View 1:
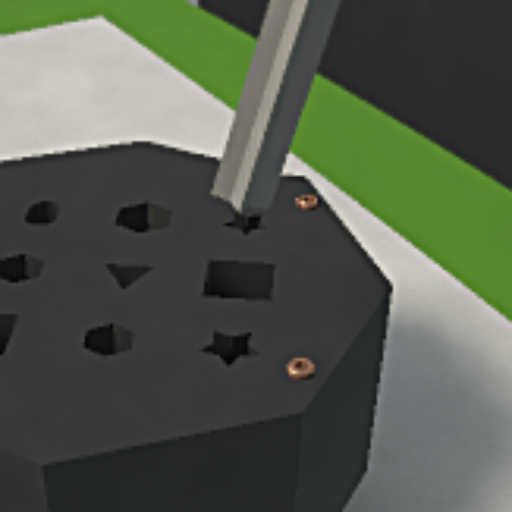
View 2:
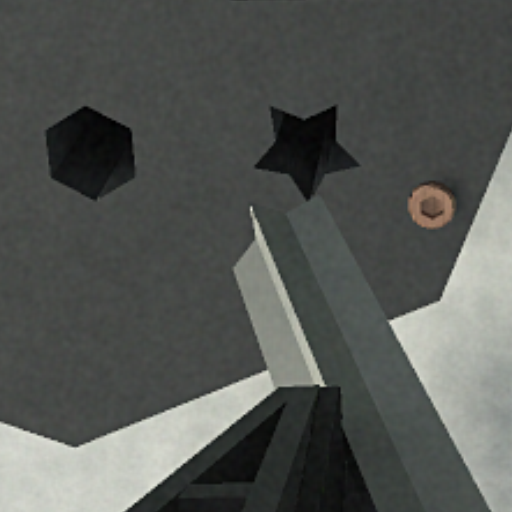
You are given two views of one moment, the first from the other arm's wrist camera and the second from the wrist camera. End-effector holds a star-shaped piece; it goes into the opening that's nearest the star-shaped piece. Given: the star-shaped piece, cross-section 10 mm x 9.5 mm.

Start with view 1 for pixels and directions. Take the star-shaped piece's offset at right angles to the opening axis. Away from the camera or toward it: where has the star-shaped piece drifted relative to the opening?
Away from it

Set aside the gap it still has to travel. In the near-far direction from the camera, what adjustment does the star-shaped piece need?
Move it nearer the camera.

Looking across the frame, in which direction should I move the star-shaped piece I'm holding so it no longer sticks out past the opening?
To the left.

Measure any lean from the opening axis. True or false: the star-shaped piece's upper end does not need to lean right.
true

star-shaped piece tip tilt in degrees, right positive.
-13.3

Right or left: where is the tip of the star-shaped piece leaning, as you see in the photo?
left
